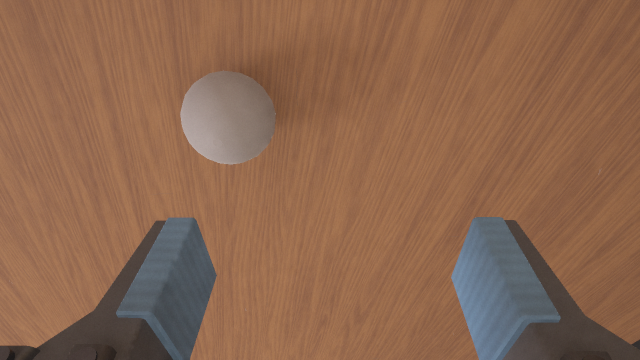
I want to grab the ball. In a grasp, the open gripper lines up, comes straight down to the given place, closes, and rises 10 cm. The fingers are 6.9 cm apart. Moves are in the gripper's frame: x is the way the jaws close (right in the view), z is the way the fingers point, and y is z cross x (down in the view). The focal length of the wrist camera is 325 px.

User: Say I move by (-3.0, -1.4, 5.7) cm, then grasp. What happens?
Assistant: It's held firmly, and lifts cleanly.

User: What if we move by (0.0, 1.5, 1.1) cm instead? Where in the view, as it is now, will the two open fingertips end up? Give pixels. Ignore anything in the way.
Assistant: (228, 251) and (438, 251)

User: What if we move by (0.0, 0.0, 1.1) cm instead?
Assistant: (218, 219) and (448, 219)

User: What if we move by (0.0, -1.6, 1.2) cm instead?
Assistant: (206, 176) and (461, 175)

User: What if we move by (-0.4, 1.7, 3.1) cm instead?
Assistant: (230, 214) and (412, 214)

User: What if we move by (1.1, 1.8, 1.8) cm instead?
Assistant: (265, 240) and (463, 241)

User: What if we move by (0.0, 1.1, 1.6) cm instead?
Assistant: (230, 232) and (436, 232)

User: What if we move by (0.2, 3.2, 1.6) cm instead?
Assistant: (246, 270) and (431, 271)
